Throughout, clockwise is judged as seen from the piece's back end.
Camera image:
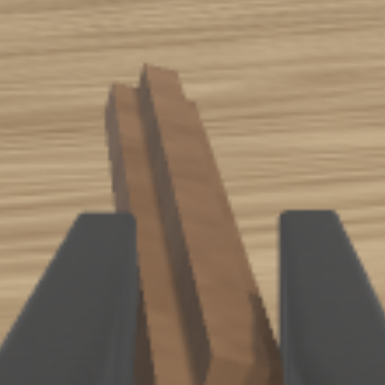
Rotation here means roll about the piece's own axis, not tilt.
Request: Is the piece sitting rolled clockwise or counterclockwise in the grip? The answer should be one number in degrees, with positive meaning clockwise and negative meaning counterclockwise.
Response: 16

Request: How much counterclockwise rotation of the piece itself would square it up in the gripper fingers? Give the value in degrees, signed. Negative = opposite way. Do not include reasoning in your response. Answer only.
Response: 16
